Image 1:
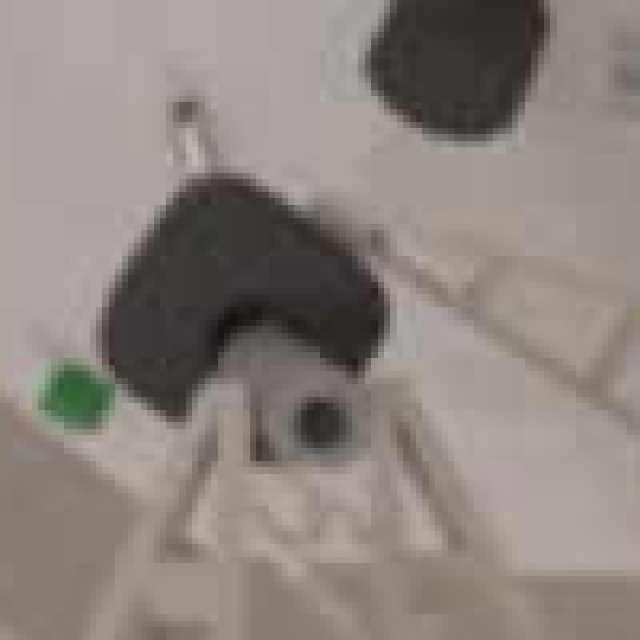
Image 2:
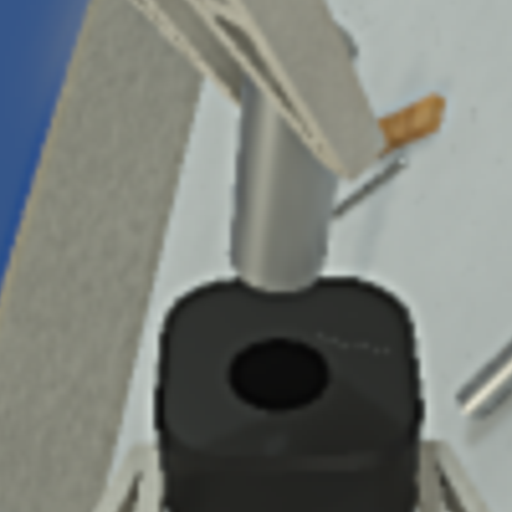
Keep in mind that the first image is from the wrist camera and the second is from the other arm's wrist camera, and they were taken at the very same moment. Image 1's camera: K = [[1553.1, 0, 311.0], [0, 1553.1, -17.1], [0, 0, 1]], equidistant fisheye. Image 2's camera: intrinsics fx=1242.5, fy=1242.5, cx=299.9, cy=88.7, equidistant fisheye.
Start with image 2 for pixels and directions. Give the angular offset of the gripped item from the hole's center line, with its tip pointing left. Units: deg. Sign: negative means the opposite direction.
5
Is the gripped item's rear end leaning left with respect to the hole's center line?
No
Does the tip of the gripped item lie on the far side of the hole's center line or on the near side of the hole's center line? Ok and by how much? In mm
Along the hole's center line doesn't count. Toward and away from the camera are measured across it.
0.1 mm to the far side
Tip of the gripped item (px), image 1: (262, 371)
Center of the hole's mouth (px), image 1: (255, 345)
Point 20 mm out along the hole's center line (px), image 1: (264, 377)
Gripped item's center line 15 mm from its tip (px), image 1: (292, 398)
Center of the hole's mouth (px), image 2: (278, 374)
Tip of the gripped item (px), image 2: (277, 255)
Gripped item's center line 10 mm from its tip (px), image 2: (285, 185)
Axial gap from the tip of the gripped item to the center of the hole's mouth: 17.3 mm
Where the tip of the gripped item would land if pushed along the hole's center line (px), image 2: (279, 373)
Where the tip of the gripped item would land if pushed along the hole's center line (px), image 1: (255, 344)
